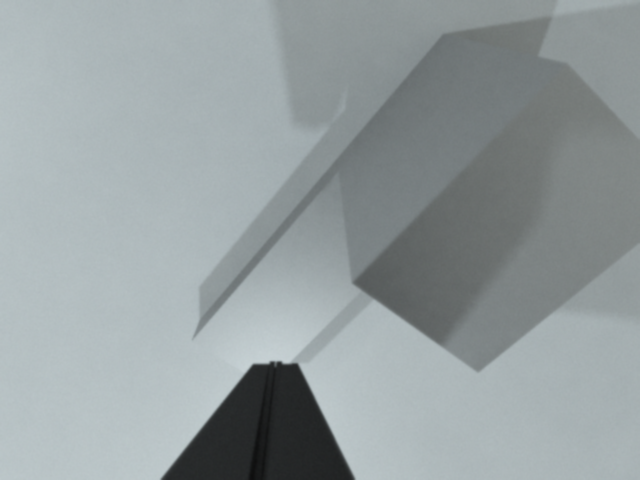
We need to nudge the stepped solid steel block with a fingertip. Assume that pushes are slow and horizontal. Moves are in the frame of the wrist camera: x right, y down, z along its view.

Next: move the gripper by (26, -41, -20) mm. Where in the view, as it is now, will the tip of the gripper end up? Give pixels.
(407, 202)

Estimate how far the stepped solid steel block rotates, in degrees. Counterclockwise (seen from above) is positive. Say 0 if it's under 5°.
-12

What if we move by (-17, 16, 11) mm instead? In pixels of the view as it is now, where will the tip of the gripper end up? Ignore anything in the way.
(215, 442)

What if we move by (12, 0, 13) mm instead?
(327, 374)

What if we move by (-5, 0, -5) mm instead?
(253, 398)

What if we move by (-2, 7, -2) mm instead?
(268, 428)
